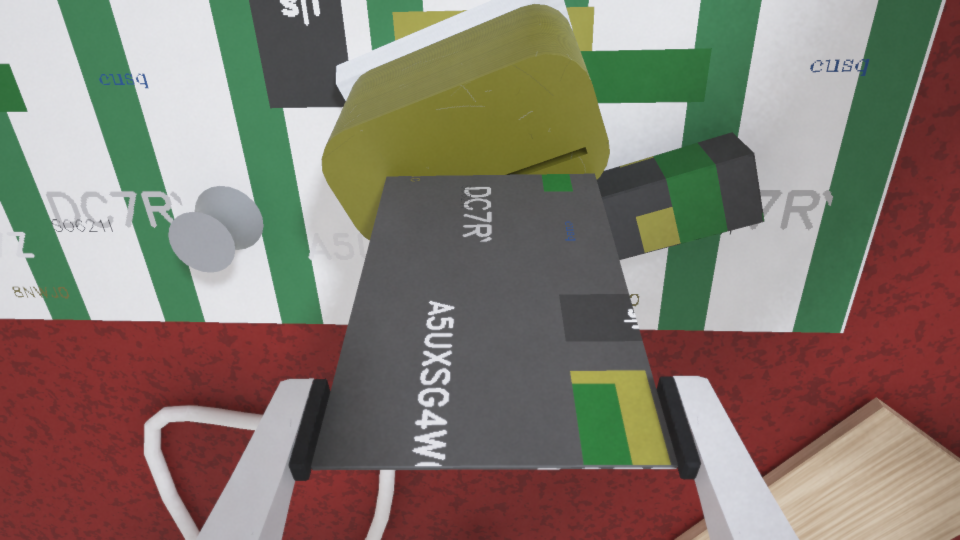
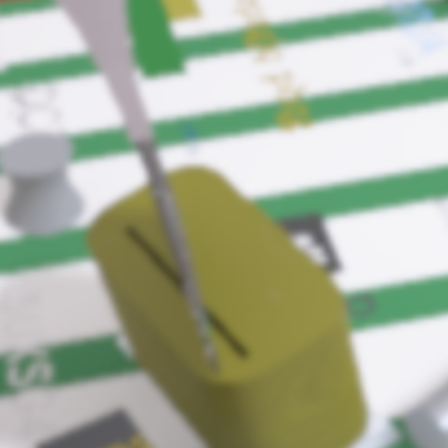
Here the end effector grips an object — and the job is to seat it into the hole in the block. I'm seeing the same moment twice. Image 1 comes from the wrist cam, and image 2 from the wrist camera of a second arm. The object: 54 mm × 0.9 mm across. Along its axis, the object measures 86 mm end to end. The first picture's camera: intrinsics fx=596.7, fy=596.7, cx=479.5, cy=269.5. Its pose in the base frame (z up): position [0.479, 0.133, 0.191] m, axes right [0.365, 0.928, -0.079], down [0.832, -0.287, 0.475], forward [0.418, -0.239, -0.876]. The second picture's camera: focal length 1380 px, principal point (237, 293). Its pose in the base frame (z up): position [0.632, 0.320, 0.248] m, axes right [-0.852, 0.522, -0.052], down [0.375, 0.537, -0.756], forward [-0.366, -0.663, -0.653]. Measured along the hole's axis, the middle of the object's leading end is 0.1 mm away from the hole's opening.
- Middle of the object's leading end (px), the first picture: (490, 176)
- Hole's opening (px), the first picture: (485, 185)
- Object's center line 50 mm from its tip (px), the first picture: (491, 304)
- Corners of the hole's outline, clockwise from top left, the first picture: (391, 214), (584, 147), (586, 154), (394, 220)
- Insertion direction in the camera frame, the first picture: [0.01, -0.62, 0.78]
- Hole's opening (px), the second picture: (183, 288)
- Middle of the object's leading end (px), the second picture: (196, 288)
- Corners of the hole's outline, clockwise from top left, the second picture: (124, 230), (131, 225), (249, 353), (242, 358)
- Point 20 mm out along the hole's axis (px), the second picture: (161, 226)
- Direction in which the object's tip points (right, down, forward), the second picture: [0.21, 0.67, 0.71]
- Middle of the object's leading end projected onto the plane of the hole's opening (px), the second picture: (196, 289)
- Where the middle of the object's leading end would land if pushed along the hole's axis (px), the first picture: (490, 175)

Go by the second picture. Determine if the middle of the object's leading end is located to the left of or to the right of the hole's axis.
Right

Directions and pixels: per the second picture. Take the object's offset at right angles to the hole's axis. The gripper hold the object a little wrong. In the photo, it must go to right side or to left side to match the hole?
Left side

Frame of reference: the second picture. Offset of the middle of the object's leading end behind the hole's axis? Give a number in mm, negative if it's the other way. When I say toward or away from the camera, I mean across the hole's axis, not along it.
-1.6

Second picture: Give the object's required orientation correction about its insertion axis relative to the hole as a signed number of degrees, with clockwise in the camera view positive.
-21°
